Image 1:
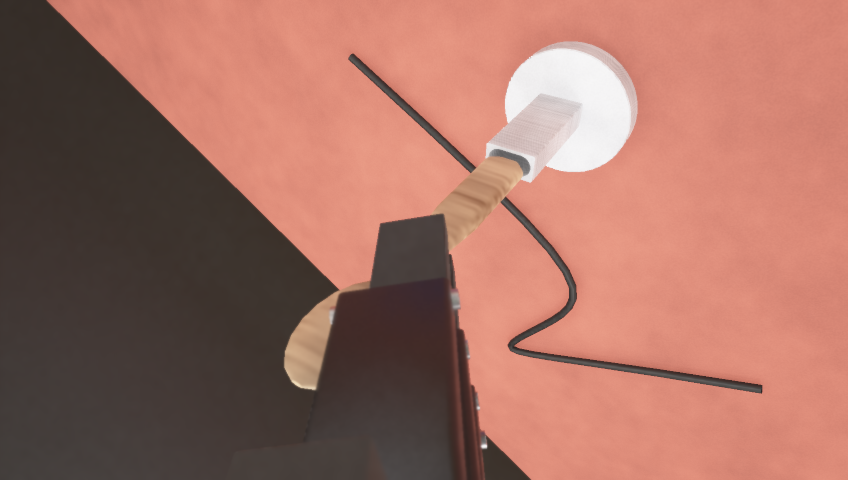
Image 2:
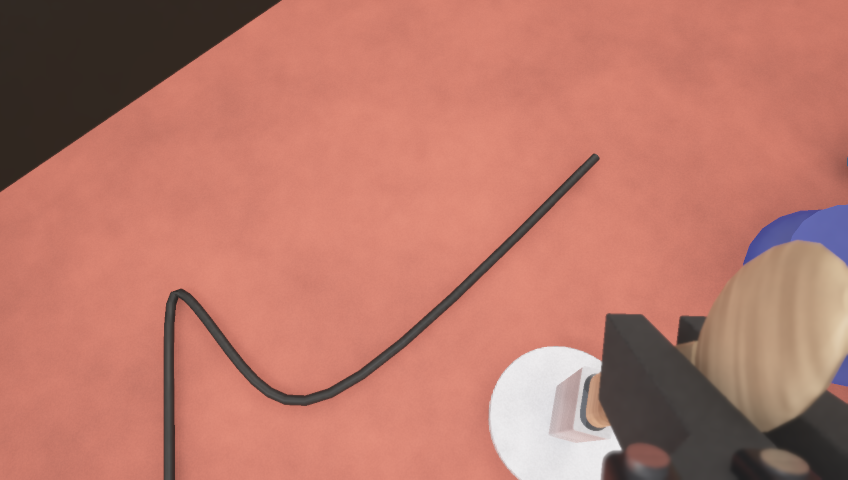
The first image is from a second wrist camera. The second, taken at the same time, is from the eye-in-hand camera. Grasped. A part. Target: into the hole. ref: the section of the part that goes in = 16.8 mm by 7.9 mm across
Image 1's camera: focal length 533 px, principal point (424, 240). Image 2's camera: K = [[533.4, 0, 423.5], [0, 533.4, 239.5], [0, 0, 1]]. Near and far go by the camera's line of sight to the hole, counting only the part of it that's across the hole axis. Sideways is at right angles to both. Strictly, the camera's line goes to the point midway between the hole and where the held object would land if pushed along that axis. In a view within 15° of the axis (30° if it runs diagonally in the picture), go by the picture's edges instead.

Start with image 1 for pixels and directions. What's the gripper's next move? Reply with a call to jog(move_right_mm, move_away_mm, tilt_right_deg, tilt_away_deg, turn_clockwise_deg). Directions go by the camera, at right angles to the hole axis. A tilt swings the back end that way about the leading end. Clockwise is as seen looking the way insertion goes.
jog(0.0, 0.0, 0, 0, 0)

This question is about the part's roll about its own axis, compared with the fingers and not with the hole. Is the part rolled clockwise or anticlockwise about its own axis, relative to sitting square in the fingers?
clockwise

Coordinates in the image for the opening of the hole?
(509, 162)

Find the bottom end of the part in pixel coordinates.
(507, 164)

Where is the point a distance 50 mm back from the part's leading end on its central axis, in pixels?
(442, 232)

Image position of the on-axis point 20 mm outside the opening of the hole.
(485, 187)

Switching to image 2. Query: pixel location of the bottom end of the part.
(597, 401)

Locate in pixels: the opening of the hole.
(596, 401)

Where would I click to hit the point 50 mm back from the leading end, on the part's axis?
(647, 381)

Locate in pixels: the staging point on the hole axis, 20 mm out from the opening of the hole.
(612, 395)

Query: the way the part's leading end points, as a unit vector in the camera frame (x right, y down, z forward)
[0.06, 0.37, 0.93]

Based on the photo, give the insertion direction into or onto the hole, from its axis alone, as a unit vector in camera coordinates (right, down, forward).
[0.06, 0.37, 0.92]

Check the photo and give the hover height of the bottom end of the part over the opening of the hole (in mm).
1.2 mm

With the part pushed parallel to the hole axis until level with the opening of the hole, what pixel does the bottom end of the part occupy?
(596, 401)

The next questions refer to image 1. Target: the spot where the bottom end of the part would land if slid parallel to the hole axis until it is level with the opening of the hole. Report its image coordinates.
(509, 162)

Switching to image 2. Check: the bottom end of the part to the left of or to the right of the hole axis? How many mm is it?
0.0 mm
